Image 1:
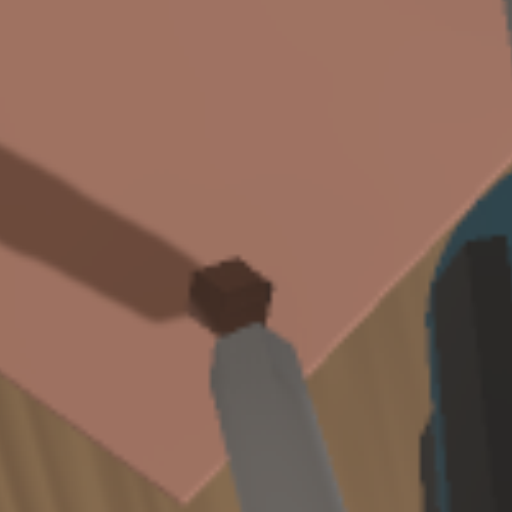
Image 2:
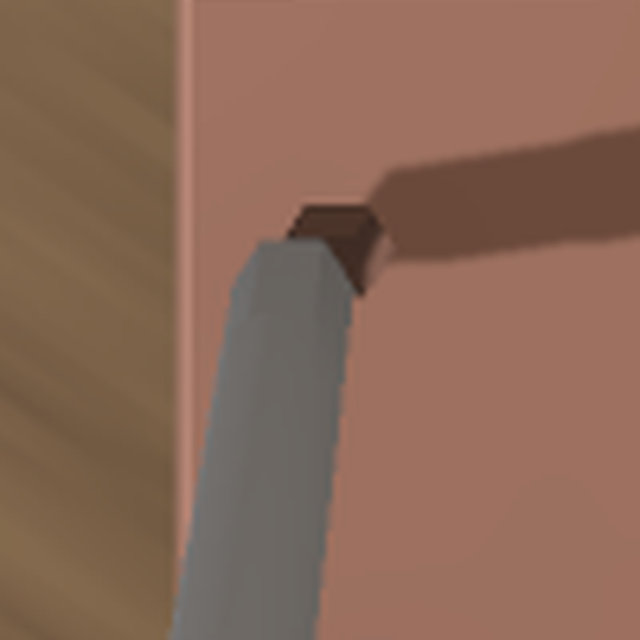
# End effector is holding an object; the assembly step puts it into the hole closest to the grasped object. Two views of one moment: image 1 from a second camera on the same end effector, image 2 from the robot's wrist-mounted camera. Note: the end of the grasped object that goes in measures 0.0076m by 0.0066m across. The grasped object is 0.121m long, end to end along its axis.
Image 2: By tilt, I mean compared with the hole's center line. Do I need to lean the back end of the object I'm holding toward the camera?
Yes.
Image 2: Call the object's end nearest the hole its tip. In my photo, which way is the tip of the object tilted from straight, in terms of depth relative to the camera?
Toward the camera
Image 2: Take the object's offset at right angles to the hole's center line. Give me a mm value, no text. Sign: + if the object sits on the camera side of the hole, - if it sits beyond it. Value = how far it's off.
1
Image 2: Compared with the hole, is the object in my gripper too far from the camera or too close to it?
It's too close to the camera.
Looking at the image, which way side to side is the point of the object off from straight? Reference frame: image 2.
Right
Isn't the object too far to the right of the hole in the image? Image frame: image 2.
No
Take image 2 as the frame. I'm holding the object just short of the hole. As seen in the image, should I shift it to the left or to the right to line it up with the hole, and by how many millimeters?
To the right, 3 mm
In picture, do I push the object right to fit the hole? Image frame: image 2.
Yes
